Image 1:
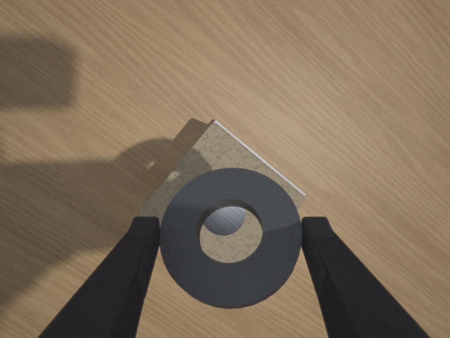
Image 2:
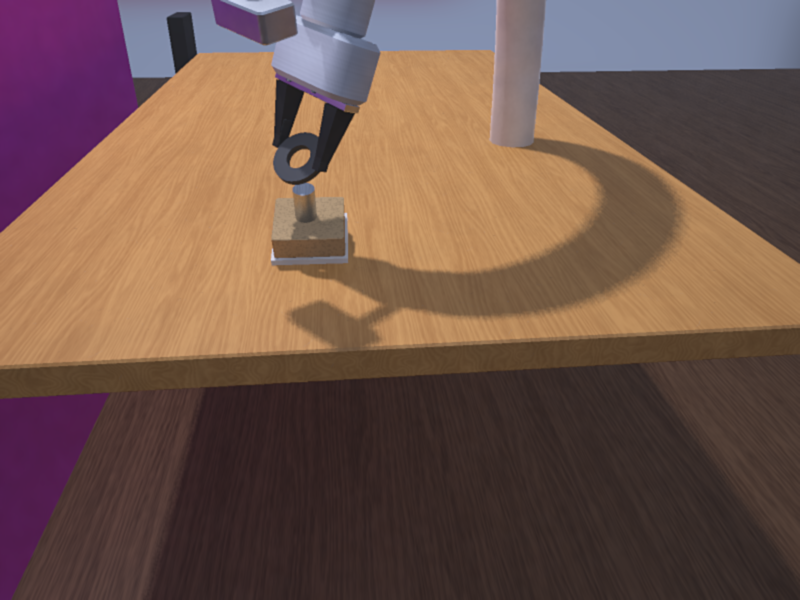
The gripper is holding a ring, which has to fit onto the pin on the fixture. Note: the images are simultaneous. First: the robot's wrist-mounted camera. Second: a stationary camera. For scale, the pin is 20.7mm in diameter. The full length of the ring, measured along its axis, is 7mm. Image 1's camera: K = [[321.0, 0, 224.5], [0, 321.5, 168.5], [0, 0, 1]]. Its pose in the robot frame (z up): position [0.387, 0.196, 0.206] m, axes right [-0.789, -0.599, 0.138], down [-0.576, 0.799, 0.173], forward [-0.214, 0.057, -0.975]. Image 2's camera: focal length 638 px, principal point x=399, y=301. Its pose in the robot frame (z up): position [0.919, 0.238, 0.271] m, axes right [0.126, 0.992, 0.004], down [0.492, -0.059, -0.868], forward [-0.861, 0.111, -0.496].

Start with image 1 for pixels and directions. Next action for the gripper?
Tilt the ring's tail end 3 degrees to the right and 31 degrees toward the bottom of the picture, pivoting on its leading end. Shift the ring 4.8 mm to the left and 4.4 mm toward the top of the picture. Then push it straight on.

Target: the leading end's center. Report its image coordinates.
x=230, y=235

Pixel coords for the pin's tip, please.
x=222, y=213

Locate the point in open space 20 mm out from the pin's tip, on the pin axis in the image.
x=219, y=220

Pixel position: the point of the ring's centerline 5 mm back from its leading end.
x=229, y=231

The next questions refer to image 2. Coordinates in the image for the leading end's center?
x=301, y=160

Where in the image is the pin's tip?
x=303, y=188

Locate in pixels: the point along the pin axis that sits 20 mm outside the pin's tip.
x=301, y=170

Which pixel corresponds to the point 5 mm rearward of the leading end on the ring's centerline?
x=299, y=157

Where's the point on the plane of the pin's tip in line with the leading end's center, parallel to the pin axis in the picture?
x=304, y=184

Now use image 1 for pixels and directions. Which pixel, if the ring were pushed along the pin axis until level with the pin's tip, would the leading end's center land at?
x=233, y=222
